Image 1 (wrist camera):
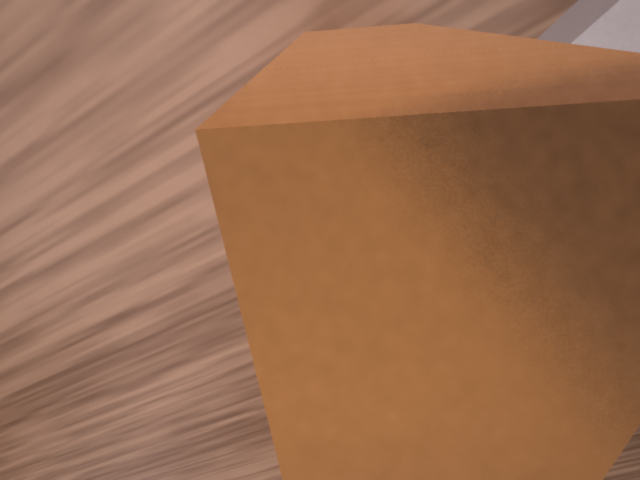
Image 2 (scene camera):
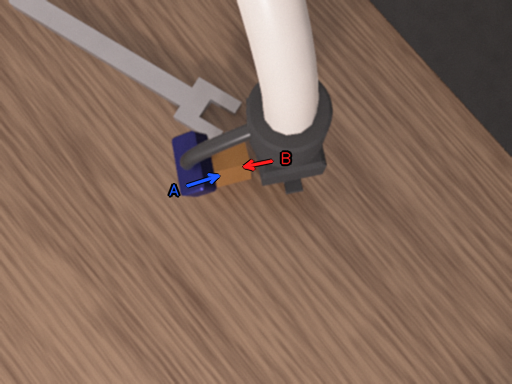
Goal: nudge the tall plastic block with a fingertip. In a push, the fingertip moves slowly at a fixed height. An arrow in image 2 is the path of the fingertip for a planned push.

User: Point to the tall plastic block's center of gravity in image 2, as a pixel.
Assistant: (228, 164)
